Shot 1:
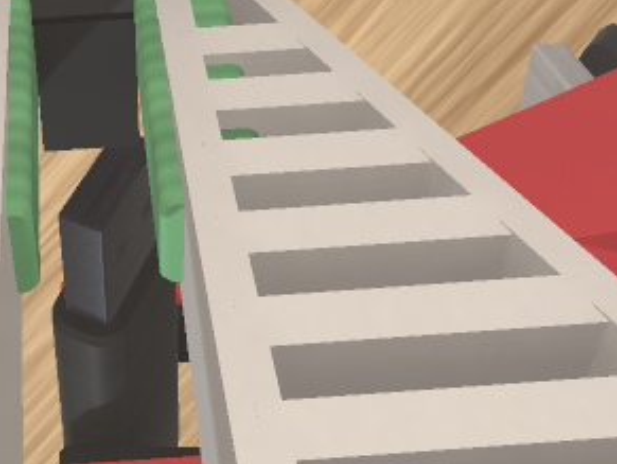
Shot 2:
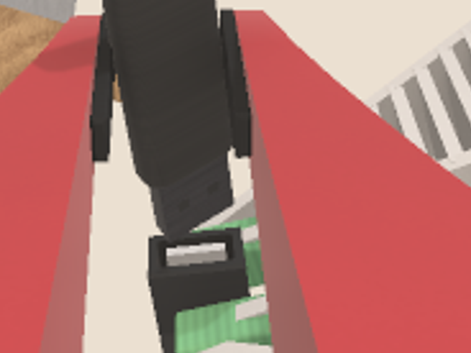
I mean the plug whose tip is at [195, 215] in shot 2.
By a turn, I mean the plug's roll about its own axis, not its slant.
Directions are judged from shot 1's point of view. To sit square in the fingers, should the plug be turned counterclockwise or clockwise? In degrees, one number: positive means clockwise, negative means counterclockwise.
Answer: -29
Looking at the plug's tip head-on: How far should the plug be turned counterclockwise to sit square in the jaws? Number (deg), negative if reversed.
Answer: +29
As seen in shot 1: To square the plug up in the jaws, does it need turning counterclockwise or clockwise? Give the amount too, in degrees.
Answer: Counterclockwise, 29°
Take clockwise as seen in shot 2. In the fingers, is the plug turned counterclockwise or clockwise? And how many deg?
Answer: Counterclockwise, 29°
